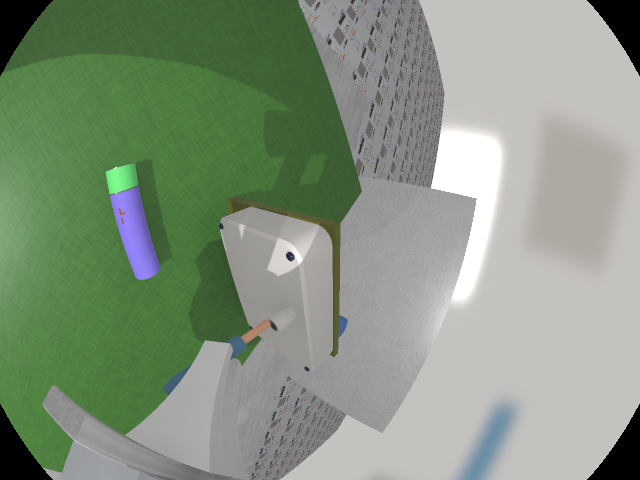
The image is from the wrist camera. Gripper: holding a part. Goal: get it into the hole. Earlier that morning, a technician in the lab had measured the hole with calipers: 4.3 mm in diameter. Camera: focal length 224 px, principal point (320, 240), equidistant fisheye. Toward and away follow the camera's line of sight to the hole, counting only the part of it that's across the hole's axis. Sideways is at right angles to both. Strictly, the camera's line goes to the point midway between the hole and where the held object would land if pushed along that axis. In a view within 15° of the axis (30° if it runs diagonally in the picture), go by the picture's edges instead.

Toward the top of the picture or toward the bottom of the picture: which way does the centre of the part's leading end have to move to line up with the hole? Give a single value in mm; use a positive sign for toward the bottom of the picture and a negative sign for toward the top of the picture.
2.7

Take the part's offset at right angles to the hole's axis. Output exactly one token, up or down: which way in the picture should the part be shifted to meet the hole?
down

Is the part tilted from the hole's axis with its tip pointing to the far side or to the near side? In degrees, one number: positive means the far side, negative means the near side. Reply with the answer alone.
8

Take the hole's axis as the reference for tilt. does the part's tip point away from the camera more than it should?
yes

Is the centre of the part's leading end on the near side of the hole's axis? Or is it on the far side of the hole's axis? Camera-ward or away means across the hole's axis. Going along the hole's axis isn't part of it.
near side
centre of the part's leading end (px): (268, 322)
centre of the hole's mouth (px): (273, 325)
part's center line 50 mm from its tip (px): (183, 380)
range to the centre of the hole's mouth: 11.6 cm
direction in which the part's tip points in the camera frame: [0.56, -0.29, 0.78]
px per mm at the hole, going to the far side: 0.7
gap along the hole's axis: 1.7 mm
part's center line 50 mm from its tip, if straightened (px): (185, 383)
